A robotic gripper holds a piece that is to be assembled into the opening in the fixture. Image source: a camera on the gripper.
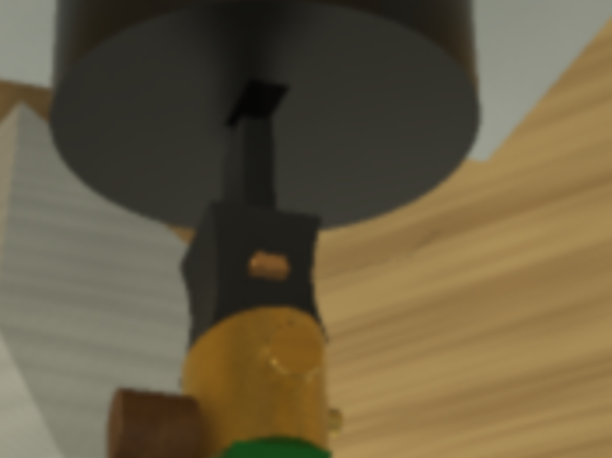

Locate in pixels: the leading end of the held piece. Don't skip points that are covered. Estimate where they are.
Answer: [246, 140]
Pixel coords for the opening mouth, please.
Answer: [256, 106]
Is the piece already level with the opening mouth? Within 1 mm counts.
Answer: yes
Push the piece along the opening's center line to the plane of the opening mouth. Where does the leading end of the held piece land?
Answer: [246, 131]
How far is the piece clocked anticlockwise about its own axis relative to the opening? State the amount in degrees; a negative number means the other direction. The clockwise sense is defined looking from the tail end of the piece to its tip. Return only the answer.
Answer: +1
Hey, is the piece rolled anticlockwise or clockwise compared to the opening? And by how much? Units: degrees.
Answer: anticlockwise, 1°
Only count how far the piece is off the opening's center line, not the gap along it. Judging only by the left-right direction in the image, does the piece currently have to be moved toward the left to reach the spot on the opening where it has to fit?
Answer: No
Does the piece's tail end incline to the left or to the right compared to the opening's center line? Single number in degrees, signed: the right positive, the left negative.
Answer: +1
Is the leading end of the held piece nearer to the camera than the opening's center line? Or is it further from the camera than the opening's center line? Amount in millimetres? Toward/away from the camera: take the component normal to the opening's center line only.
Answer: further, 3.7 mm
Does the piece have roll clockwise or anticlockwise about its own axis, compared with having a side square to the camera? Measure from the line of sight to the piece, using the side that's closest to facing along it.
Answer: clockwise
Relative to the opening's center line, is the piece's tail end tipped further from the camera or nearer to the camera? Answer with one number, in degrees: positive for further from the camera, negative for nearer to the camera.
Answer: -5
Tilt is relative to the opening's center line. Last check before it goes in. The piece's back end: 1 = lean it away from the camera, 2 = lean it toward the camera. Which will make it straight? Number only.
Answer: 1
